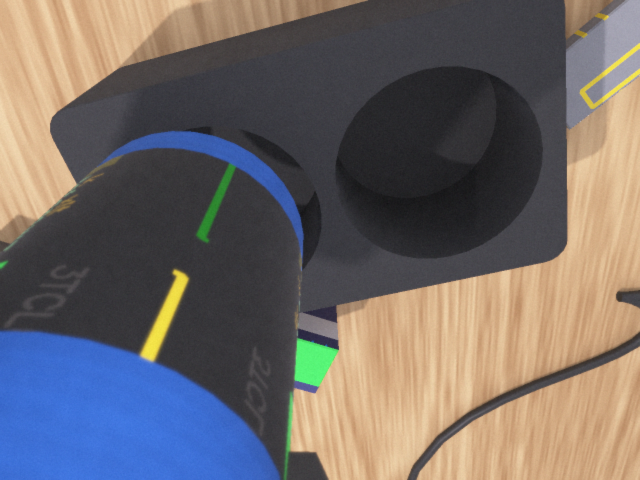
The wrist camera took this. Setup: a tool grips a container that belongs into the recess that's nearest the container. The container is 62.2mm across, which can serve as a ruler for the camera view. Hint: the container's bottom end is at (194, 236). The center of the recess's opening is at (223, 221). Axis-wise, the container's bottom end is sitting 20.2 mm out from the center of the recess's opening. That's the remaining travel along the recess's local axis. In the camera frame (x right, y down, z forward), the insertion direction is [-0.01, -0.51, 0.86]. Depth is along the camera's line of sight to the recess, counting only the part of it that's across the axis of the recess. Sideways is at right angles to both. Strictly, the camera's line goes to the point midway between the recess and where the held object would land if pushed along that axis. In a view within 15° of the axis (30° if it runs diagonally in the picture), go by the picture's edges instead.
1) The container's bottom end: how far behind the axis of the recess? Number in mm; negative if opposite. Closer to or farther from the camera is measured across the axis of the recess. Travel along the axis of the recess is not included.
-4.0

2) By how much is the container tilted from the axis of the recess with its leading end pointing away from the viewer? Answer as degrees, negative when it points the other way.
+2

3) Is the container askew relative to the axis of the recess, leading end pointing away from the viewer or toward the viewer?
away
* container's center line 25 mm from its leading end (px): (172, 283)
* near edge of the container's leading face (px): (225, 144)
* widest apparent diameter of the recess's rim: 200 px
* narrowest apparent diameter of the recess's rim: 170 px
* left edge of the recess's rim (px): (125, 188)
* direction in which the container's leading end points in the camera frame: [0.00, -0.46, 0.89]
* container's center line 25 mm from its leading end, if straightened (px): (174, 288)
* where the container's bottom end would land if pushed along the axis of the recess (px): (206, 204)
